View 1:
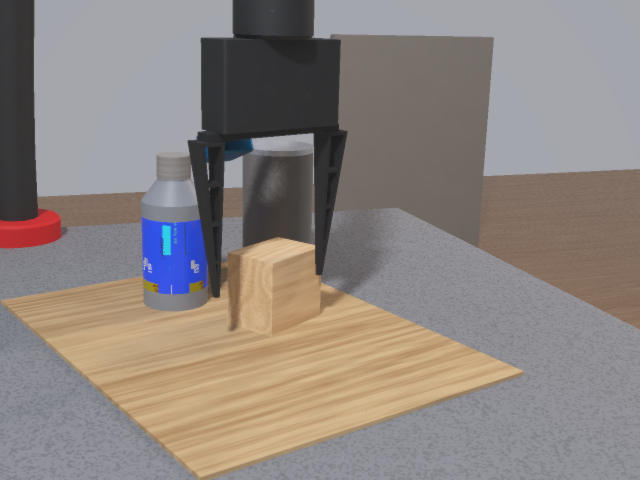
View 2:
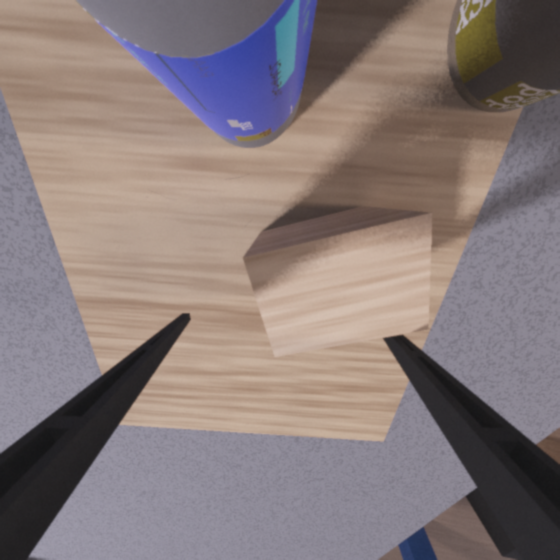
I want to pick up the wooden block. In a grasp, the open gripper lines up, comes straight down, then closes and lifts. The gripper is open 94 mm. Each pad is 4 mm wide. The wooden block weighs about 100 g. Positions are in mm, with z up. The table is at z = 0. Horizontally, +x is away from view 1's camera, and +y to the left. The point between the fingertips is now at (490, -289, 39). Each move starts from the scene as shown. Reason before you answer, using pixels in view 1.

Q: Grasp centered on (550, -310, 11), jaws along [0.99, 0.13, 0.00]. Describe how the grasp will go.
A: Open fingertips: (292, 278) and (303, 314)
Their height above the table: 11 mm
Way in: clear.
The fingers overlap it by 48 mm from their tips.
They meet a corner or a slope.
That's too steep for friction to hold.
Answer: It slips out as the fingers close.

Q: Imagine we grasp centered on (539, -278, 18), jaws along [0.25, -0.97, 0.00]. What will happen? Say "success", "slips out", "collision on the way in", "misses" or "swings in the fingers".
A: Open fingertips: (202, 294) and (313, 288)
Their height above the table: 18 mm
Way in: clear.
The fingers overlap it by 41 mm from their tips.
They meet a corner or a slope.
That's too steep for friction to hold.
Answer: slips out

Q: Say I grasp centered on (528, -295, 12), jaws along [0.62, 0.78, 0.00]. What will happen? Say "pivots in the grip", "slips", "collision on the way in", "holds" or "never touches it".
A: Open fingertips: (237, 290) and (324, 315)
Their height above the table: 12 mm
Way in: clear.
The fingers overlap it by 47 mm from their tips.
Width at the pads: 45 mm
Once gripped, the pads press on it head-on.
Weight: about 100 g
Center of mass: (274, 284), 7 mm horizontally from the middle of where it's gripped
The pads can hold that.
Answer: holds

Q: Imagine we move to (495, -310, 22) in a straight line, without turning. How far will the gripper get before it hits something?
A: Path of the gripper's tip: (269, 285) to (295, 305)
Height above the table: 39 mm to 22 mm
Nothing is in the way.
Answer: All the way

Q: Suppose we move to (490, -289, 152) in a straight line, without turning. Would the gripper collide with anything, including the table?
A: Path of the gripper's tip: (269, 285) to (271, 140)
Height above the table: 39 mm to 152 mm
Nothing is in the way.
Answer: No.

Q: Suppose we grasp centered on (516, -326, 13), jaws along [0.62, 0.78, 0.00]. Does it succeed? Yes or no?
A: Open fingertips: (273, 295) and (364, 321)
Their height above the table: 13 mm
Way in: a finger hits the wooden block at (268, 241).
Answer: No

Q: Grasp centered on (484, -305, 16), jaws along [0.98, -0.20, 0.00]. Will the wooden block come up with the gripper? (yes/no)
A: Open fingertips: (274, 338) and (303, 298)
Their height above the table: 16 mm
Way in: a finger hits the wooden block at (303, 246).
Answer: no

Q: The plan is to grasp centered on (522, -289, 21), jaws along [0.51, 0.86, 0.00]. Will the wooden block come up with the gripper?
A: Open fingertips: (225, 284) and (321, 306)
Their height above the table: 21 mm
Way in: clear.
The fingers overlap it by 38 mm from their tips.
Width at the pads: 46 mm
Once gripped, the pads press on it about 5° from head-on.
Weight: about 100 g
Center of mass: (274, 284), 1 mm horizontally from the middle of where it's gripped
The pads can hold that.
Answer: Yes.
